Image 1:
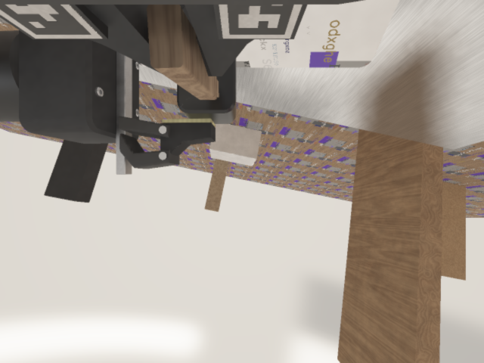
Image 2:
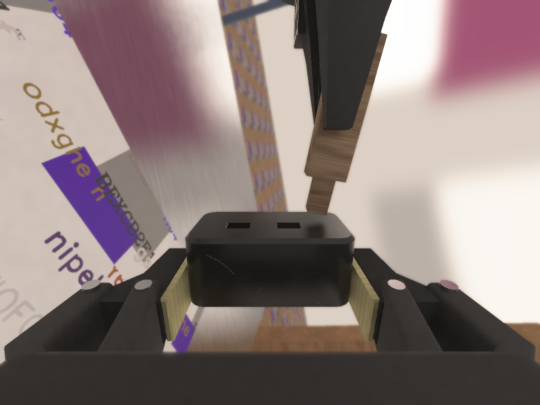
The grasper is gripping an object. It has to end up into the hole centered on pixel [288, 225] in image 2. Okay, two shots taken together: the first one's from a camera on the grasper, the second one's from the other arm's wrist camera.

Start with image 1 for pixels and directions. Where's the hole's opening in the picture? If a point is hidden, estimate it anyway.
(201, 71)
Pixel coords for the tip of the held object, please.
(213, 89)
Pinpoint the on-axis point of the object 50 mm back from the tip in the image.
(179, 52)
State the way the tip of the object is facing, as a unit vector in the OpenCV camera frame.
[0.08, -0.17, 0.98]
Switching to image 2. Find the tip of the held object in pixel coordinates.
(315, 211)
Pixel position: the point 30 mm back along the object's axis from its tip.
(335, 133)
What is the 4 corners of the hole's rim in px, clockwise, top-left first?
(277, 222), (299, 222), (301, 228), (277, 228)
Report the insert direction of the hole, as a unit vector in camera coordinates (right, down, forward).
[0.00, 0.97, 0.26]
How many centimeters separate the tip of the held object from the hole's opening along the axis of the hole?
0.31 cm
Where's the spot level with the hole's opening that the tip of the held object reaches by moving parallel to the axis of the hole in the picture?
(315, 219)
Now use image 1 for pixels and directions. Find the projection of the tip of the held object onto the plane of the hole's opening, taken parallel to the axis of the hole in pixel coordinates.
(214, 92)
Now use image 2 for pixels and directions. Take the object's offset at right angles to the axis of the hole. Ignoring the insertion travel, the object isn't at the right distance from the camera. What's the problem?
It's too far from the camera.
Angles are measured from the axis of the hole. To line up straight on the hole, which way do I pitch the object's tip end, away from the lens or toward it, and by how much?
Toward the lens, 3.5°
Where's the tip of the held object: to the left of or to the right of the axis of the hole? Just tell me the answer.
Right
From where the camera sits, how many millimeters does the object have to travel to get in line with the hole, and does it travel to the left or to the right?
10.0 mm, to the left
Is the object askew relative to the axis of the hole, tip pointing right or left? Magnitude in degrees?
Left, 10.1°
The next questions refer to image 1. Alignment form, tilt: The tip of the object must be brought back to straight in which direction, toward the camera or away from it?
The tip must be brought back 7.5° toward the camera.
